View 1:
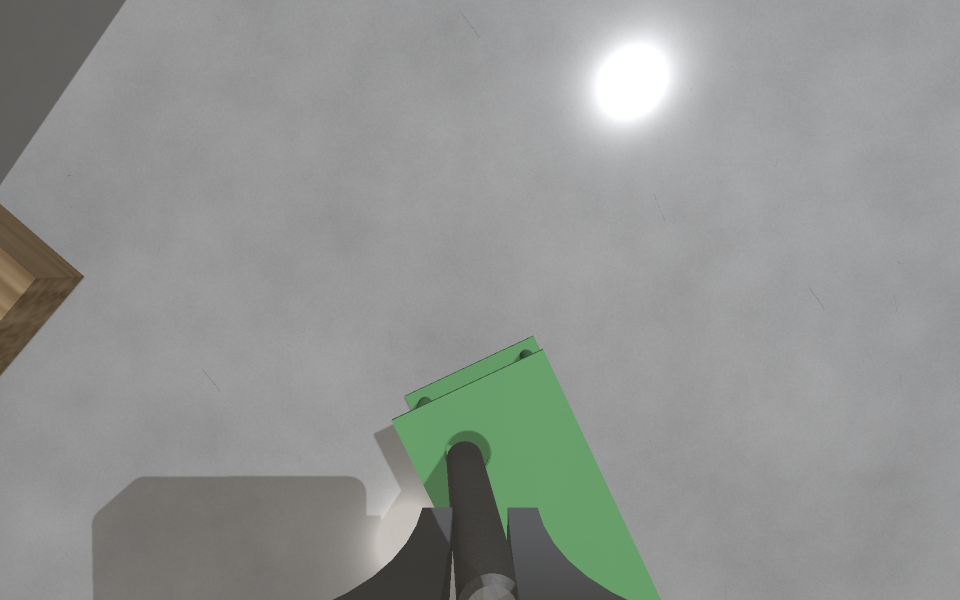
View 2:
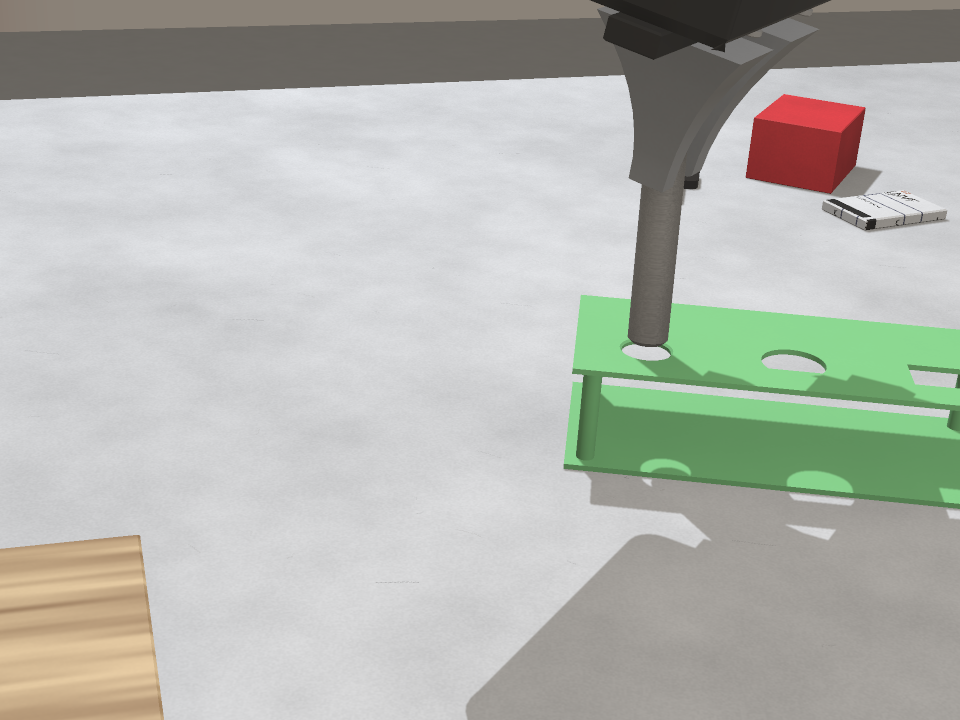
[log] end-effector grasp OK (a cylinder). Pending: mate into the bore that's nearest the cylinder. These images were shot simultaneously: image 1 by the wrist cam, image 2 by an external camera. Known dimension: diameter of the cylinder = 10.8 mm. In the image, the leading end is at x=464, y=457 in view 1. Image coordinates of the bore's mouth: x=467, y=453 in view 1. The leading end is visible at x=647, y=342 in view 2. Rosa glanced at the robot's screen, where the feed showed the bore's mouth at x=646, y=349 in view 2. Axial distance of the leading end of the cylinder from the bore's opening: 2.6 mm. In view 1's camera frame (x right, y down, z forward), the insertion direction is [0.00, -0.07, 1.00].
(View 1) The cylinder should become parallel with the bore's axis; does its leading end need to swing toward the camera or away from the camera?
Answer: Toward
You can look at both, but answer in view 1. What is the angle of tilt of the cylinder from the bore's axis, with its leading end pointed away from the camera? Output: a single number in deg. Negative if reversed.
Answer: 4
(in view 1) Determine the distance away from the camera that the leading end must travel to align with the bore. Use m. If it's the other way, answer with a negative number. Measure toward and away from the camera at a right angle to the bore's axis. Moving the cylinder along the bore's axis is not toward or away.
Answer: -0.0005
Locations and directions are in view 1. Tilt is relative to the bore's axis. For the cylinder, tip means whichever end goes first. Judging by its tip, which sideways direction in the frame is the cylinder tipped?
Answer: Left
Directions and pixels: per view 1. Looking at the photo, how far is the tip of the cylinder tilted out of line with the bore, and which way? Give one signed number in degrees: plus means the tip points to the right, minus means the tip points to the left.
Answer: -5°
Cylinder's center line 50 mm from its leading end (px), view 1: x=478, y=536
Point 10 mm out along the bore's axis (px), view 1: x=466, y=466
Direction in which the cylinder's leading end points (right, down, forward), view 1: [-0.09, -0.02, 1.00]
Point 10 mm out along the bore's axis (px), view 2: x=650, y=315
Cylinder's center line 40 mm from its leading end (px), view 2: x=661, y=195
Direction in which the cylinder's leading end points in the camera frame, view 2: [-0.05, 0.94, 0.33]
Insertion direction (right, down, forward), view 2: [-0.06, 0.90, 0.42]
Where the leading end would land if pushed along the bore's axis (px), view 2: x=646, y=350
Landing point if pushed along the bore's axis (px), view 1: x=464, y=454
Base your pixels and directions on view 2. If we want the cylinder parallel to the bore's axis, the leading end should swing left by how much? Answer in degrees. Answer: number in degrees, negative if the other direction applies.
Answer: 1
